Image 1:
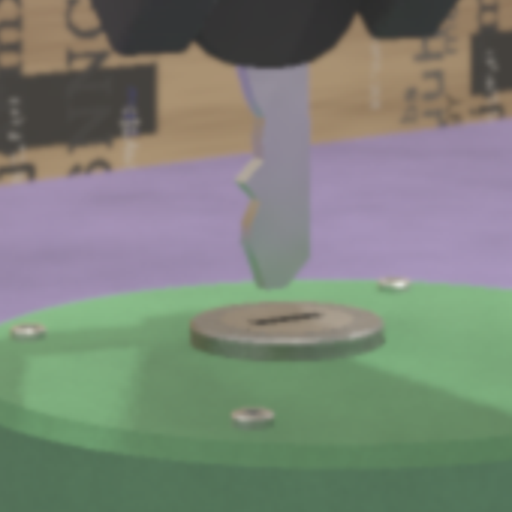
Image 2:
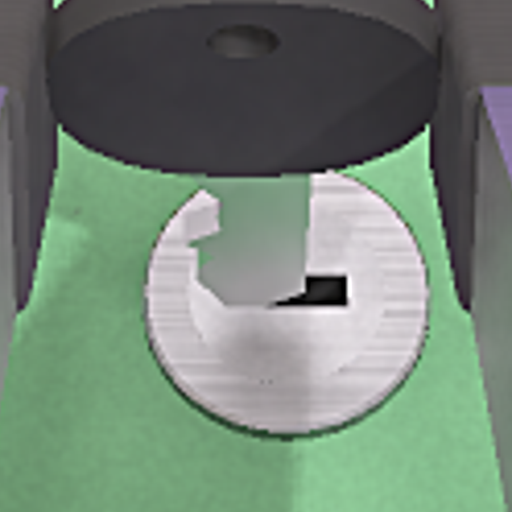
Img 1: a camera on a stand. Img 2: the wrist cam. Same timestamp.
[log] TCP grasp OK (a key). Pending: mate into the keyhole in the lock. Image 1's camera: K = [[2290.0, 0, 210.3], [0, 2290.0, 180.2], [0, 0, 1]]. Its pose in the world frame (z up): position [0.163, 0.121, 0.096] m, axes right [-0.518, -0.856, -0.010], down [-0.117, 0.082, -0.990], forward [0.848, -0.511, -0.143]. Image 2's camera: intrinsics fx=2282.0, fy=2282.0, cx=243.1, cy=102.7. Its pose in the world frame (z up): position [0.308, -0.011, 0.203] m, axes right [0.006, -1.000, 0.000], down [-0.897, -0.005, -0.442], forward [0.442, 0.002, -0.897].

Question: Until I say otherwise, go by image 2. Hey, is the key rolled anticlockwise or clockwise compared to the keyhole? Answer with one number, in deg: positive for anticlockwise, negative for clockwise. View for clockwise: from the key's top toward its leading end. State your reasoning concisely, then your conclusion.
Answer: Across its leading end, its midline runs from [225, 294] to [261, 294]
Matched to the keyhole, that would run from [225, 293] to [261, 294]
So it's rolled about 0°
=> 0

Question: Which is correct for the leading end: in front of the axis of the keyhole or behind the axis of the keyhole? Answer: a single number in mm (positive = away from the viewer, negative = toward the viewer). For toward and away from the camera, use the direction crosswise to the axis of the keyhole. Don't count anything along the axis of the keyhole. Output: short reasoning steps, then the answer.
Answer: Image 2: leading end at [243, 294], keyhole at [286, 290]
Image 1: leading end at [271, 287], keyhole at [286, 319]
Let g be the gap along the axis, d the offset away from image 2's camera, and s the offset to the right in image 2
s ≈ -3.2 mm
In image 2 it looks -0.4 mm out along the axis: 0.37 g + 0.93 d + 0.02 s = -0.4
In image 1 it looks 3.4 mm out along the axis: 0.98 g + 0.17 d + 0.11 s = 3.4
Solving: g = 4.2 mm, d = -2.0 mm
=> -2.0

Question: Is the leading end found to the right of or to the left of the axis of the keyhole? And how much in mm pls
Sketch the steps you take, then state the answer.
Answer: Leading end at [243, 294], keyhole at [286, 290]
Gap along the axis ≈ 4.2 mm
Pushed straight in, it lands at [243, 314]
Its miss has a component of 42.7 px to the left
Scale that way ≈ 13.55 px/mm
Offset = 42.7 / 13.55 = 3.2 mm
=> left, 3.2 mm
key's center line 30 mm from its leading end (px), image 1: [269, 10]
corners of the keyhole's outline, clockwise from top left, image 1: [245, 322], [314, 312], [327, 316], [258, 325]
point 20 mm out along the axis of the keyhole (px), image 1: [285, 138]
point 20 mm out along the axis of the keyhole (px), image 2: [292, 179]
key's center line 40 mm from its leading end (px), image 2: [243, 33]
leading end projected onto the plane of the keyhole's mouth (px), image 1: [271, 325]

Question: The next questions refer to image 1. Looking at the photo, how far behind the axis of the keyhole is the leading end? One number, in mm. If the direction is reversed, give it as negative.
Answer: -3.3

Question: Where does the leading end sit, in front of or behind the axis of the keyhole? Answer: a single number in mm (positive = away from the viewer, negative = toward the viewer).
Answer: -3.3

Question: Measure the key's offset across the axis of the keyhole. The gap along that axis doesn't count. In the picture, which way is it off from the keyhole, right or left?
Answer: left

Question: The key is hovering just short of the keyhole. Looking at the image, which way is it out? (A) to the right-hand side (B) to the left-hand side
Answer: B
